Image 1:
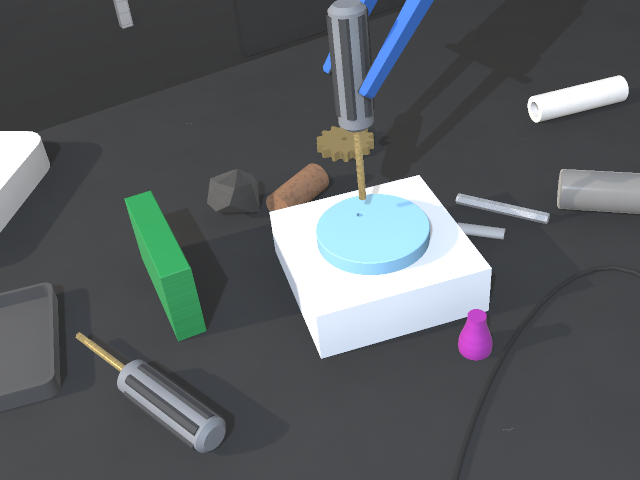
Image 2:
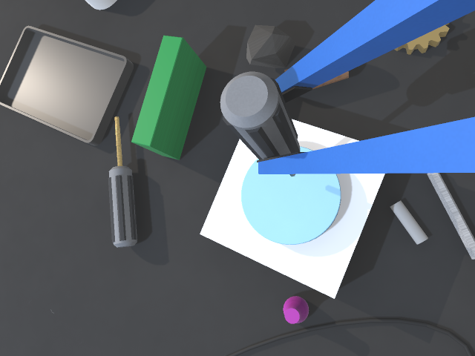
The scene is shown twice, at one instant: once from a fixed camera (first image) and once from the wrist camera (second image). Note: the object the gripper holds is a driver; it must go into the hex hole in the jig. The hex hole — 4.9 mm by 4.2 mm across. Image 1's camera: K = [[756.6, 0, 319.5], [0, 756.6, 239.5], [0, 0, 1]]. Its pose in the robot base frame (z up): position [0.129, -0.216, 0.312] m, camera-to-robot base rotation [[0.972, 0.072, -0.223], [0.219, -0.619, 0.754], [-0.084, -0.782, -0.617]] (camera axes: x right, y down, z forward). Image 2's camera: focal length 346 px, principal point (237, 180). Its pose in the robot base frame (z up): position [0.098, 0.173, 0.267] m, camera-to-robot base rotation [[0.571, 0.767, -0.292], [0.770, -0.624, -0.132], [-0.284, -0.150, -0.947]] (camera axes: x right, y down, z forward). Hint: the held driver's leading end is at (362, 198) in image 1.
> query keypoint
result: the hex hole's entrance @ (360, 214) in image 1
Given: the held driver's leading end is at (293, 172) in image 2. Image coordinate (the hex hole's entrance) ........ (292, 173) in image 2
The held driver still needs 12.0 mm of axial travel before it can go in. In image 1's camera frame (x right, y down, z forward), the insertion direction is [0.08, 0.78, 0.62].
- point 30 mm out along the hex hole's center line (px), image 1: (357, 176)
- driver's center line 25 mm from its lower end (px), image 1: (359, 165)
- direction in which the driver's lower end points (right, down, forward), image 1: [0.10, 0.80, 0.59]
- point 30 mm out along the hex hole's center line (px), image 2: (286, 165)
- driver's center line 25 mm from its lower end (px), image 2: (288, 163)
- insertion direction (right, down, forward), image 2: [0.28, 0.15, 0.95]
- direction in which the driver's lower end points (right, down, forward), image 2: [0.28, 0.18, 0.94]
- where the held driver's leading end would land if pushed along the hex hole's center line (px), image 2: (295, 174)
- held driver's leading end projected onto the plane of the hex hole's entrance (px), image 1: (363, 213)

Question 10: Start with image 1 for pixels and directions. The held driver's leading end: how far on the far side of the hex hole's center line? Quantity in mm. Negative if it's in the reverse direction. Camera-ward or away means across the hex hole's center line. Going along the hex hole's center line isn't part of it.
0.7

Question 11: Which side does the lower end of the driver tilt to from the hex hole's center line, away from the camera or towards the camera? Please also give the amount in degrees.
1.7° towards

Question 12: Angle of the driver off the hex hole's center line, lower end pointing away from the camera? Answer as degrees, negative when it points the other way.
-1.7

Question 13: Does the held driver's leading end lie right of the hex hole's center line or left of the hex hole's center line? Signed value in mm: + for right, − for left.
2.4

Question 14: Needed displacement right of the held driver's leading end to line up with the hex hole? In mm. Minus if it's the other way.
-2.4

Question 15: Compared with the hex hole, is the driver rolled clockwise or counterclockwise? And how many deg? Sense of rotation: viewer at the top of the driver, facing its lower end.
Can't tell exactly from this view: probably between 7.0° counterclockwise and 44.0° counterclockwise. I'd look again from closer, or from another side.

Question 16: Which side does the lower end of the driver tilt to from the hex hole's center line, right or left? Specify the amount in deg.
1.1° right
